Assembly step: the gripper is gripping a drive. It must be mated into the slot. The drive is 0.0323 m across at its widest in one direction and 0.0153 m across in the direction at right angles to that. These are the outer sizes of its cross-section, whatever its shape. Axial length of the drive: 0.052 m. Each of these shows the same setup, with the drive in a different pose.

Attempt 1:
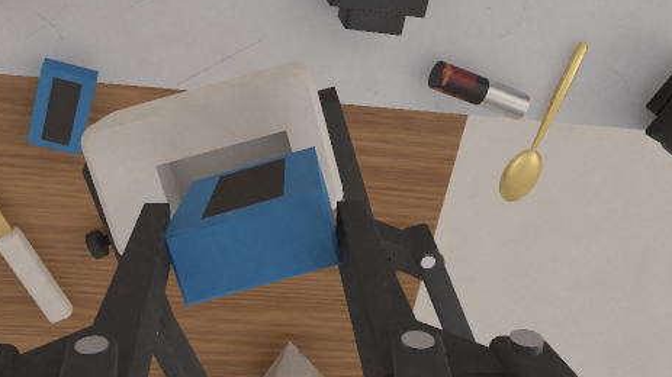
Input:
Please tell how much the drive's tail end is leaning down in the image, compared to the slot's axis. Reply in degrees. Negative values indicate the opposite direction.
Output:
-1
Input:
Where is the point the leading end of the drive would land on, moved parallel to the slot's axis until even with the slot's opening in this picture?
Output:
(263, 180)
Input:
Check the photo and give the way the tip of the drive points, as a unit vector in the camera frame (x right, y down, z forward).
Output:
[0.03, -0.26, 0.97]

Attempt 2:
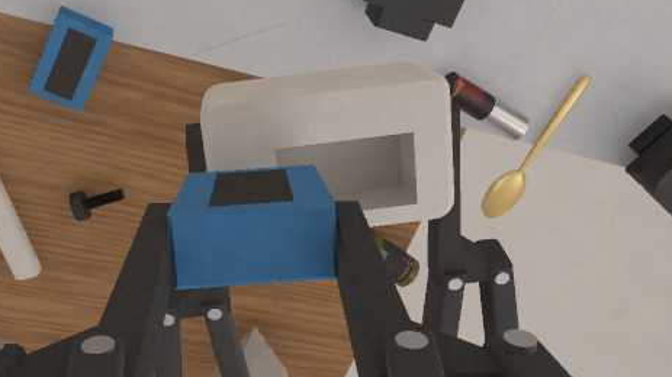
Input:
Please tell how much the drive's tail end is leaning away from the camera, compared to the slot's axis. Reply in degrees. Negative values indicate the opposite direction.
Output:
-5
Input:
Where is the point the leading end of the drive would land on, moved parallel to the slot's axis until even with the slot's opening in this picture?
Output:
(252, 190)
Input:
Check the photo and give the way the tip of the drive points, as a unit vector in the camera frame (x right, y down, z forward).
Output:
[-0.02, -0.21, 0.98]

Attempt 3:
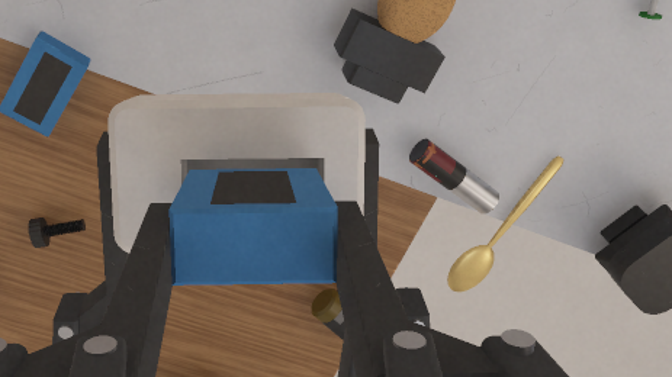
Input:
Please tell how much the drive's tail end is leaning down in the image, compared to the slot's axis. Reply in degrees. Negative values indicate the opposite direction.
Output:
0
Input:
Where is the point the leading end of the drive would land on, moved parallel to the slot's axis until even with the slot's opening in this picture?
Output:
(253, 196)
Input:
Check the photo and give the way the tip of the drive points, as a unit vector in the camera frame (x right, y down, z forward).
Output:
[-0.02, -0.21, 0.98]

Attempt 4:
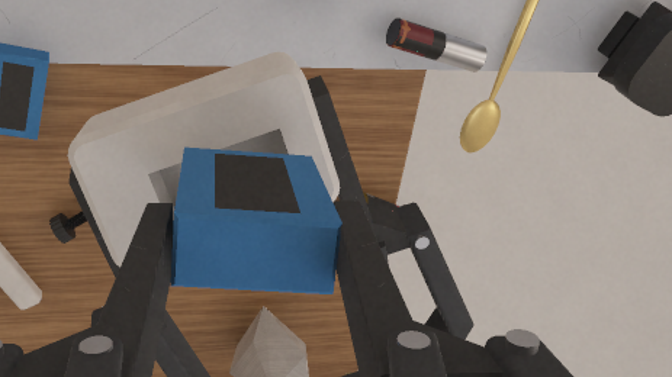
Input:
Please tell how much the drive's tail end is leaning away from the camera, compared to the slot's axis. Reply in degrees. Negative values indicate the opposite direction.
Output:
0
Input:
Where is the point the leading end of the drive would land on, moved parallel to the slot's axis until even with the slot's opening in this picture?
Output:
(244, 171)
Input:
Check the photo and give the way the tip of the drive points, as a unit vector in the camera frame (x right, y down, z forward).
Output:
[-0.06, -0.33, 0.94]

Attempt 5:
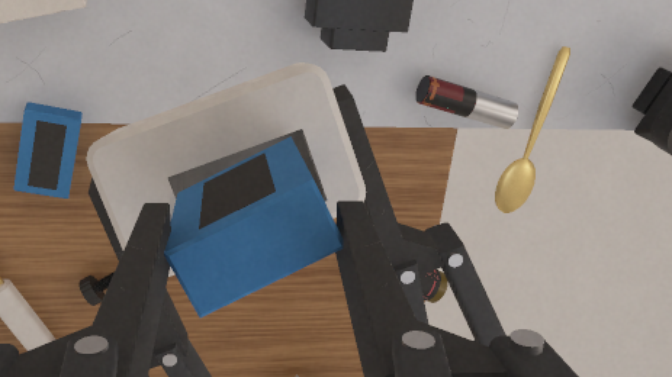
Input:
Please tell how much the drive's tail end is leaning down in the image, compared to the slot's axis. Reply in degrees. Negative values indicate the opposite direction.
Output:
3
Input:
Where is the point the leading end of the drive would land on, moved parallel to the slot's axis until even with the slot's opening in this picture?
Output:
(247, 189)
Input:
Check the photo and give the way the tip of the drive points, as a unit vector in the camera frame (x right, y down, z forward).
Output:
[-0.05, -0.26, 0.96]

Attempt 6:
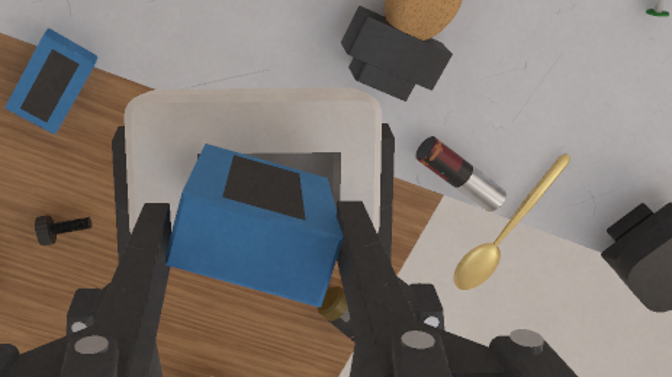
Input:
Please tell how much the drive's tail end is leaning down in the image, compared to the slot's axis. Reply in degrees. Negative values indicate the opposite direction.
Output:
4
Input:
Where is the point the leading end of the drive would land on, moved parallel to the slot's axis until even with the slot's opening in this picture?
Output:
(258, 187)
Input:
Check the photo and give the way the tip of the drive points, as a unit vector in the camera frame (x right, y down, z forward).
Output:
[0.01, -0.28, 0.96]

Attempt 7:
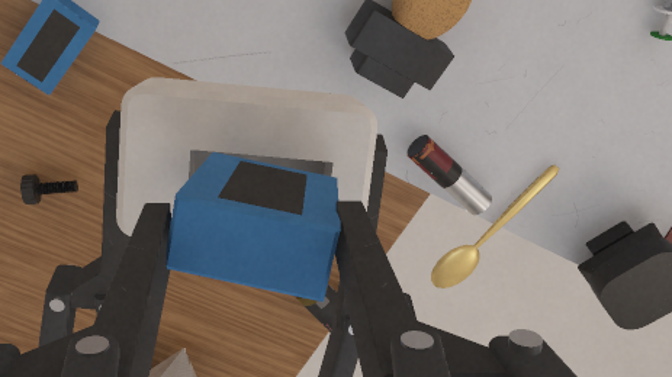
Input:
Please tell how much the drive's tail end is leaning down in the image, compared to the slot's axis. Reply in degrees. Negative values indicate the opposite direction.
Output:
-1
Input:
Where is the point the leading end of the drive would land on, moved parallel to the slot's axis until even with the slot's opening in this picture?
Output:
(269, 190)
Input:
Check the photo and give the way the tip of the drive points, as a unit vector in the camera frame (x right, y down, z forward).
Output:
[0.08, -0.25, 0.97]

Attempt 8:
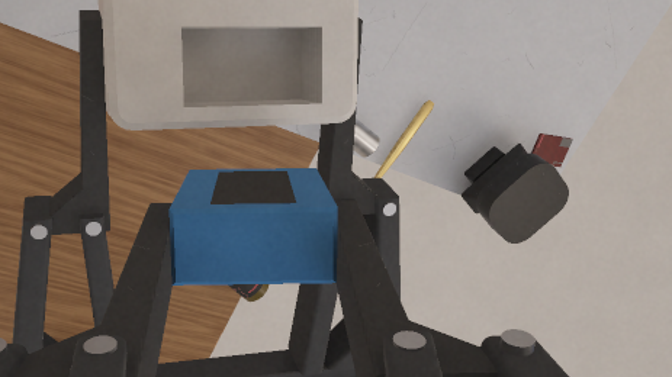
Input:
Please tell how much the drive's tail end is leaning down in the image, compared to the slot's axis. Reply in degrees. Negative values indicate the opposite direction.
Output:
0
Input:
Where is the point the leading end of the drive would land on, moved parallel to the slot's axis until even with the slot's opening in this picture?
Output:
(247, 193)
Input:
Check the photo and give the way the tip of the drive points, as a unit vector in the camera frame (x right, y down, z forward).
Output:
[-0.02, -0.21, 0.98]
